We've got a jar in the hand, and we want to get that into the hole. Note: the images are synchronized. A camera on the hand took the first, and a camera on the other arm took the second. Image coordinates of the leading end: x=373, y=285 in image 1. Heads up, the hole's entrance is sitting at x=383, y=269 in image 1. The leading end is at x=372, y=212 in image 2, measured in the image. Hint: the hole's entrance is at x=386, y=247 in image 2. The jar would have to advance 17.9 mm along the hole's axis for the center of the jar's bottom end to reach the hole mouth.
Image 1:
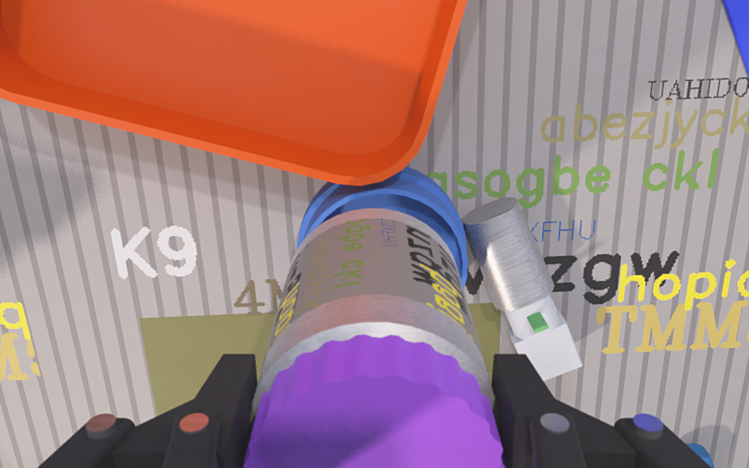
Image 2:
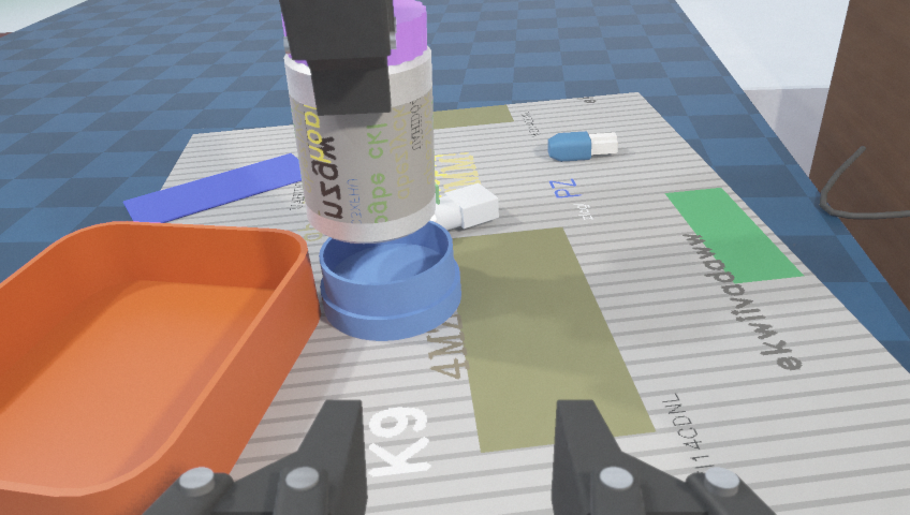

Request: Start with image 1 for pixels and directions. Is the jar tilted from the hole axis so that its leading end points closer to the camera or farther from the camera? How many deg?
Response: closer, 3.0°

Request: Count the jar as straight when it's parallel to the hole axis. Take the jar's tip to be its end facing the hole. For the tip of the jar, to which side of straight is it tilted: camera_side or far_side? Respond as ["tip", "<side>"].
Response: ["tip", "camera_side"]

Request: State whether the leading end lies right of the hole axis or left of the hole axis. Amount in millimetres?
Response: left, 3.5 mm

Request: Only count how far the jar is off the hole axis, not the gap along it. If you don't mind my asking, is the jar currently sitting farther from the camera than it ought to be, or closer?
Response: closer
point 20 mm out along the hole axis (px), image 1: x=386, y=297
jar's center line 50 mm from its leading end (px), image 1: x=374, y=396
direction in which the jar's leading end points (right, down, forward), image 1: [-0.01, -0.39, 0.92]
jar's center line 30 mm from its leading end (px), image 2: x=365, y=139
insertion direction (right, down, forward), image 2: [0.06, 0.84, 0.54]
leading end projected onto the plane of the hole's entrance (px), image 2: x=378, y=252
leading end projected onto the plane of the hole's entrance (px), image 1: x=371, y=261

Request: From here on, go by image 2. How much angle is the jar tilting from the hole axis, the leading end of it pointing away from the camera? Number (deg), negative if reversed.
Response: 1.5
